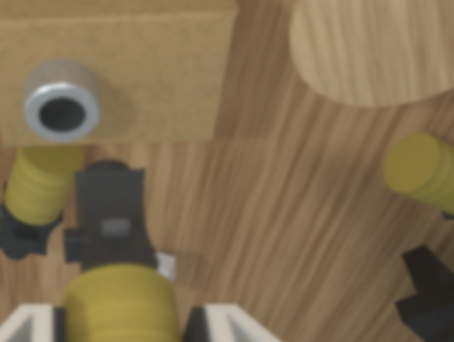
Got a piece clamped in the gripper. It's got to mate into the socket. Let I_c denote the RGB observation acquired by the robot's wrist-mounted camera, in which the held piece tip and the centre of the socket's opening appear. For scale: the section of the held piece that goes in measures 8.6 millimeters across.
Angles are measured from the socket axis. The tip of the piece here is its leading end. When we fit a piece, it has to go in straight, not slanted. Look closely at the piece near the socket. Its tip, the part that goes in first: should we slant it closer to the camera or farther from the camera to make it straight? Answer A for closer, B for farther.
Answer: B
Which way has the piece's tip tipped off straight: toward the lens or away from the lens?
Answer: Toward the lens, by 2°.
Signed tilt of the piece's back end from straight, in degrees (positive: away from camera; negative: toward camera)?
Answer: +2°
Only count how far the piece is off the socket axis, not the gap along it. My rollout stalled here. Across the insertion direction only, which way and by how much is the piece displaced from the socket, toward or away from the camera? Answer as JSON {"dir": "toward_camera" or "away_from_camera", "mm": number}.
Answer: {"dir": "toward_camera", "mm": 7}
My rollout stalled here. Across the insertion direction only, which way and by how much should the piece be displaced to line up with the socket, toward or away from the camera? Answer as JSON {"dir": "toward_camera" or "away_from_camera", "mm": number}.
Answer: {"dir": "away_from_camera", "mm": 7}
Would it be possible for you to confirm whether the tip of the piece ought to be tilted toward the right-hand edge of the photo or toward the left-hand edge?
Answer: It ought to be tilted toward the right-hand edge.
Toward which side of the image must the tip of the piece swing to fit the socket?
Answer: Right
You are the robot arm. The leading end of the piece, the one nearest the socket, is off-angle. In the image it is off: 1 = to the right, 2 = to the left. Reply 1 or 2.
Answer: 2
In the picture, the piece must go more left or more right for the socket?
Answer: More left
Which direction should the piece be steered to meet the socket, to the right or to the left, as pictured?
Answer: It should be steered to the left.
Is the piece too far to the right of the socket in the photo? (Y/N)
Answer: Y
